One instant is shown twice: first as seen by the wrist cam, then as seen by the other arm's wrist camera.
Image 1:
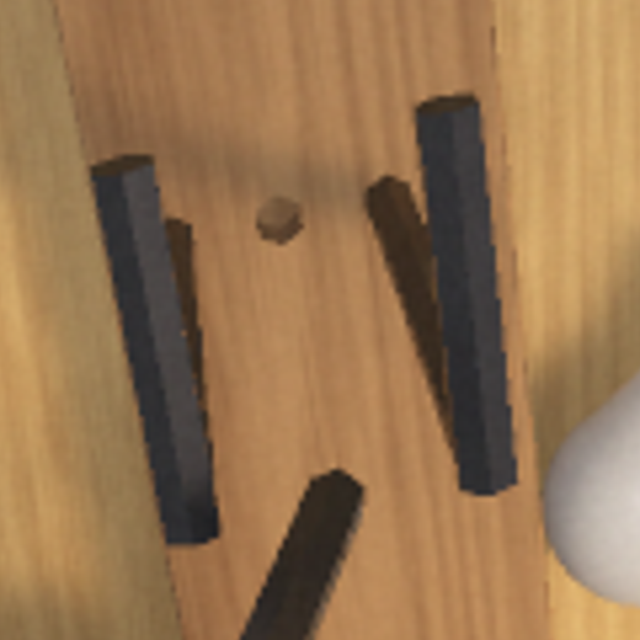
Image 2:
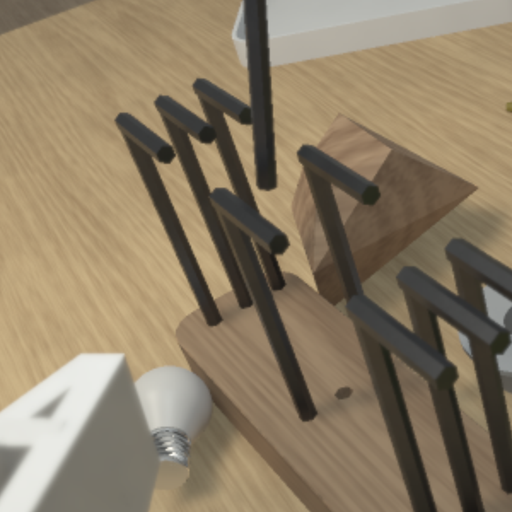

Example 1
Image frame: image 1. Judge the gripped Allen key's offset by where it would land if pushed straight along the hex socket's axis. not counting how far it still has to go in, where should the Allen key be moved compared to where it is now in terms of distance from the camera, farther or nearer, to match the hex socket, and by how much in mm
nearer, 3 mm
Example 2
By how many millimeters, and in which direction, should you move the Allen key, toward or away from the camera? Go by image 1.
3 mm toward the camera
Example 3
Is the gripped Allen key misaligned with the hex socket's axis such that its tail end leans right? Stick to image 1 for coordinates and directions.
no
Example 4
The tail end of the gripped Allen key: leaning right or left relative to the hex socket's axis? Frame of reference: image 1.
left
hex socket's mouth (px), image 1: (279, 220)
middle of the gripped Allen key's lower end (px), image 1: (337, 495)
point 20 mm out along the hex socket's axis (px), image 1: (290, 274)
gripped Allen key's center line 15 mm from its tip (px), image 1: (304, 575)
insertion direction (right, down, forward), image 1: [-0.04, -0.54, 0.84]
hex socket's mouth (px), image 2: (343, 392)
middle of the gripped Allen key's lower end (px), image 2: (267, 187)
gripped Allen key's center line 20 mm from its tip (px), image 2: (261, 111)
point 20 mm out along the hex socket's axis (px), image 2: (326, 343)
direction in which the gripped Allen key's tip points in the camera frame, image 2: [-0.05, 0.86, 0.52]
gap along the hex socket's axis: 72 mm
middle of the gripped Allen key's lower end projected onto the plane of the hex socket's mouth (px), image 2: (338, 387)
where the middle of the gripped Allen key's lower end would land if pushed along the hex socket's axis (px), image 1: (284, 248)
